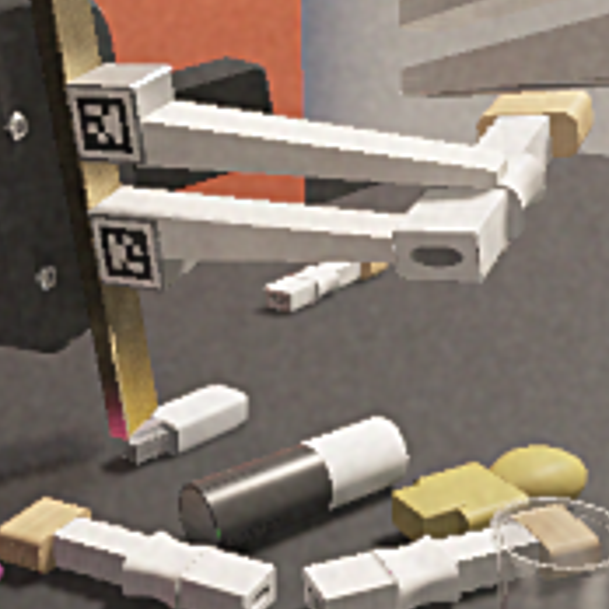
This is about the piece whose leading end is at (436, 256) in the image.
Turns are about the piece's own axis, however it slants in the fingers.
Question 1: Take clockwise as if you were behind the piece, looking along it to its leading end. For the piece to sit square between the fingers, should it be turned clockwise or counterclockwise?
counterclockwise
